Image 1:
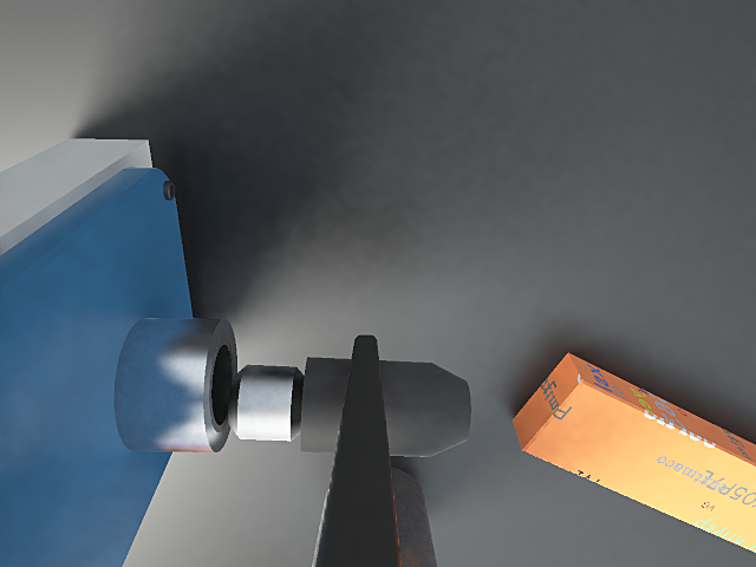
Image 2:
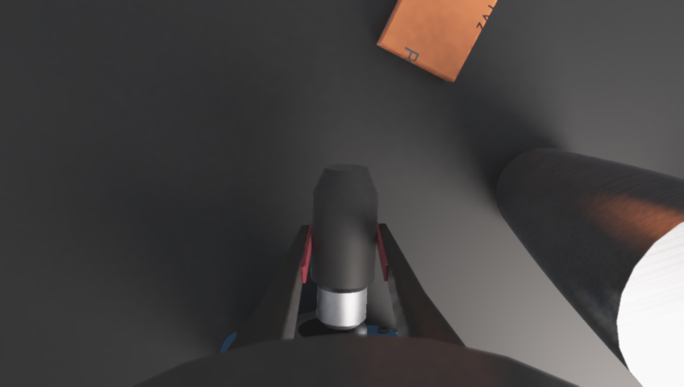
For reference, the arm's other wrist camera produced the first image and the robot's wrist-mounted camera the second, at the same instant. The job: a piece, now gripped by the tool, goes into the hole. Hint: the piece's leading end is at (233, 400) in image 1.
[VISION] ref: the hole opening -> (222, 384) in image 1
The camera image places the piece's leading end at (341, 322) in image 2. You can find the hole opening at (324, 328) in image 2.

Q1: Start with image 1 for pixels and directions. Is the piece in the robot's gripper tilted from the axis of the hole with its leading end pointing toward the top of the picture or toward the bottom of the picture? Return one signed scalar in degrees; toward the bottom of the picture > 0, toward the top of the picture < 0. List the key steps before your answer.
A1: Leading end at (233, 400)
30 mm back along its center line: (385, 407)
If it were straight, that would be at (386, 402)
The difference has a component of 4.5 px toward the bottom of the picture
At about 5.16 px/mm, that's 4.5 / 5.16 = 0.9 mm
Its back end leans asin(0.9 / 30) = 2° that way, so its leading end points toward the top of the picture
So: -2
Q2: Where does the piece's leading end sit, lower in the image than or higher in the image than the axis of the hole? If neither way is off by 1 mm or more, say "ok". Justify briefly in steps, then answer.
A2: Leading end at (233, 400), hole at (222, 384)
Gap along the axis ≈ 1.3 mm
Pushed straight in, it lands at (226, 400)
Its miss has a component of 16.3 px toward the bottom of the picture
Scale that way ≈ 5.27 px/mm
Offset = 16.3 / 5.27 = 3.1 mm
So: Lower
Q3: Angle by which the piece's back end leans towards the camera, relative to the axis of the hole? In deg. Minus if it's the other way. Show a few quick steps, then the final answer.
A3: If it were straight, the piece would be seen about 77° from end-on
It's seen about 80° from end-on
Its back end leans 80 - 77 = 3° further from the camera, so its leading end points nearer to the camera
So: -3
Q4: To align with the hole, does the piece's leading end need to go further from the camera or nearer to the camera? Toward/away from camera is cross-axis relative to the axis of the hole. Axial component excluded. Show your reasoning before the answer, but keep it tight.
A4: Image 1: leading end at (233, 400), hole at (222, 384)
Image 2: leading end at (341, 322), hole at (324, 328)
Let g be the gap along the axis, d the offset away from image 1's camera, and s the offset downward in image 1
s ≈ 3.1 mm
In image 1 it looks 2.3 mm out along the axis: 0.97 g + 0.24 d = 2.3
In image 2 it looks 5.0 mm across the axis (right is positive): 0.65 d + 0.76 s = 5.0
Solving: g = 1.4 mm, d = 4.1 mm
So: Nearer
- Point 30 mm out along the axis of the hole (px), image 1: (380, 386)
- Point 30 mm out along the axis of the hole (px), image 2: (321, 229)
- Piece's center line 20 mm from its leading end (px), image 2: (343, 257)
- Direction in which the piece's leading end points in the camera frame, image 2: [-0.03, 0.98, 0.21]
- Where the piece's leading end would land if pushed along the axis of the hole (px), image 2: (341, 326)
